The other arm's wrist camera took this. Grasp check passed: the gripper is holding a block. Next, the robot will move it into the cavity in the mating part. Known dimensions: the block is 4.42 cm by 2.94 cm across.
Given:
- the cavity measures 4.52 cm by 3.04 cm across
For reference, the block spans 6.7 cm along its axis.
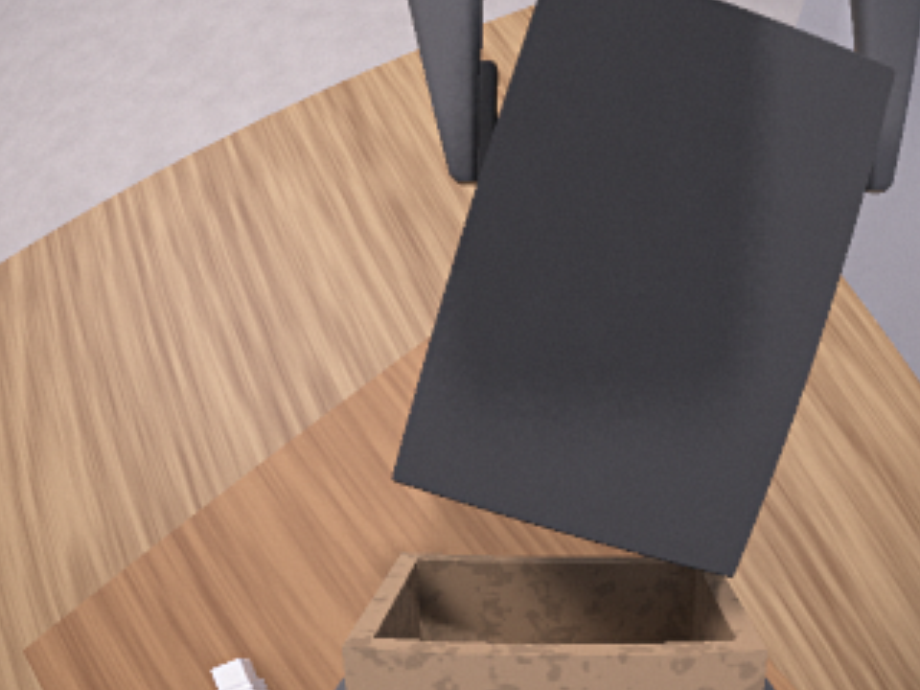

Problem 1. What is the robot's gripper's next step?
Swing the block's back end 17° left and 3° farther from the camera, pivoting on its tip. Shift the block 1.1 mm left and 2.3 mm closer to the camera. Then slide it straight in.
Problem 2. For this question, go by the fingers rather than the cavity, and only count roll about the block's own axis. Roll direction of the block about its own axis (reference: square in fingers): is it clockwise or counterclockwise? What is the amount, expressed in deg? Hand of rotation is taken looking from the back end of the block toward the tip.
1° counterclockwise
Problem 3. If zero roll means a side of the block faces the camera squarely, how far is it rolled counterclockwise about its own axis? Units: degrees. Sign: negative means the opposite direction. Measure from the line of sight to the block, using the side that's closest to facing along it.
6
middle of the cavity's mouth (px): (555, 598)
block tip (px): (564, 497)
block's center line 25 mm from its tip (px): (619, 327)
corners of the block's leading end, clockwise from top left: (429, 427), (693, 505), (732, 579), (390, 481)
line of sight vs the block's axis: 73°
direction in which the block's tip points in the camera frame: [-0.30, 0.95, 0.10]
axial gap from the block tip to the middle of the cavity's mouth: 14.4 mm
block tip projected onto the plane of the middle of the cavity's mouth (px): (563, 592)
